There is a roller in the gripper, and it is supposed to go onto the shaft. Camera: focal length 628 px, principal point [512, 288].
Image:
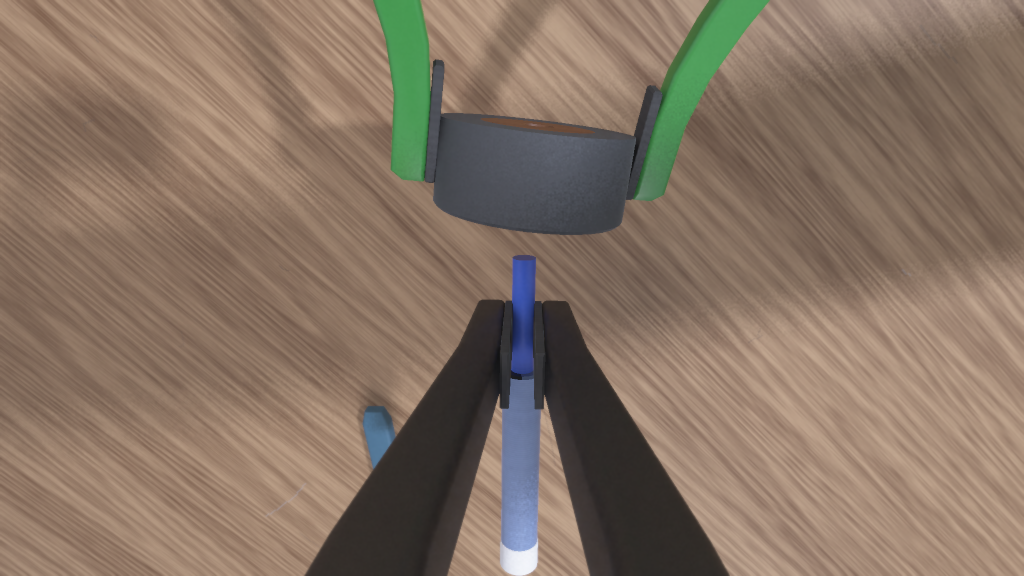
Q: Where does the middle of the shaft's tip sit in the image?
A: [524, 257]
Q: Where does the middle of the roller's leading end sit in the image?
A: [527, 211]
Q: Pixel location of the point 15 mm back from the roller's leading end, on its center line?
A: [535, 143]
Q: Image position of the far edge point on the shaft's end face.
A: [524, 254]
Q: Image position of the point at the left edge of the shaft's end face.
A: [512, 257]
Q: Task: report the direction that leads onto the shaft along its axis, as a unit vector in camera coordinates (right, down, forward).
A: [-0.01, 0.95, 0.30]
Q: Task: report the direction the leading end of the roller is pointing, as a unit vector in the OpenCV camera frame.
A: [-0.11, 0.94, 0.31]
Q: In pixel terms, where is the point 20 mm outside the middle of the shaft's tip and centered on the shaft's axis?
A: [525, 171]
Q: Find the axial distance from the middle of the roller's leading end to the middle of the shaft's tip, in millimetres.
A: 11.5 mm
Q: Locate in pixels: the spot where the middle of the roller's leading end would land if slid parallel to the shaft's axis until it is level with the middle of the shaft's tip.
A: [526, 260]
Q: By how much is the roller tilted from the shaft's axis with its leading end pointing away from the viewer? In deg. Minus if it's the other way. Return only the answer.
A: 1
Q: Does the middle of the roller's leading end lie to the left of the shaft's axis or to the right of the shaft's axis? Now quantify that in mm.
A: right, 0.5 mm
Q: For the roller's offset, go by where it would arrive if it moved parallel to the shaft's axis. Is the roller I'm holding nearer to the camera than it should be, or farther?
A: It's nearer than it should be.
